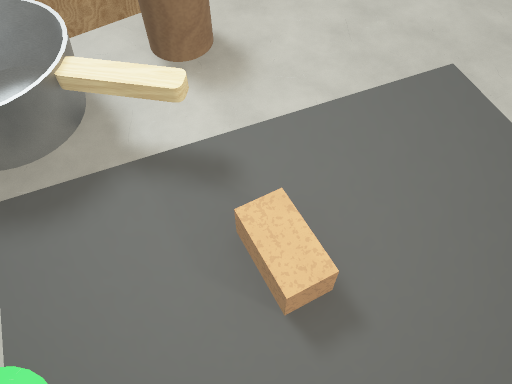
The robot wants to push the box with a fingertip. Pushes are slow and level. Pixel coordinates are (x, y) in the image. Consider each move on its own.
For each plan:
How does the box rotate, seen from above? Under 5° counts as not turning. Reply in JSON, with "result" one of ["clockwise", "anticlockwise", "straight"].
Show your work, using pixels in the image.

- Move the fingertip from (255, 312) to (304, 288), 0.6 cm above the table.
Center of mass: (283, 249)
Looking along the push, its line passes 2.7 cm right of the center of mass.
Pushing on the right turns it counterclockwise.
Answer: {"result": "anticlockwise"}

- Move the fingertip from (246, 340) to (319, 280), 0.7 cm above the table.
Center of mass: (283, 249)
Looking along the push, its line passes 2.9 cm right of the center of mass.
Pushing on the right turns it counterclockwise.
Answer: {"result": "anticlockwise"}

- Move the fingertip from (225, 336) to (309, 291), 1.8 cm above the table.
Center of mass: (283, 249)
Looking along the push, its line passes 3.4 cm right of the center of mass.
Pushing on the right turns it counterclockwise.
Answer: {"result": "anticlockwise"}

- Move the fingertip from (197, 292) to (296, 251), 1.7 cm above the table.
Center of mass: (283, 249)
Looking along the push, its line passes 0.5 cm right of the center of mass.
Pushing on the right turns it counterclockwise.
Answer: {"result": "anticlockwise"}

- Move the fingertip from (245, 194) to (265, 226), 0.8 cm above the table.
Center of mass: (283, 249)
The line of the push goes through the center of mass.
That leaves almost no lever to turn it.
Answer: {"result": "straight"}

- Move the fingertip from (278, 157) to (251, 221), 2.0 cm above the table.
Center of mass: (283, 249)
Looking along the push, its line passes 2.7 cm right of the center of mass.
Pushing on the right turns it counterclockwise.
Answer: {"result": "anticlockwise"}
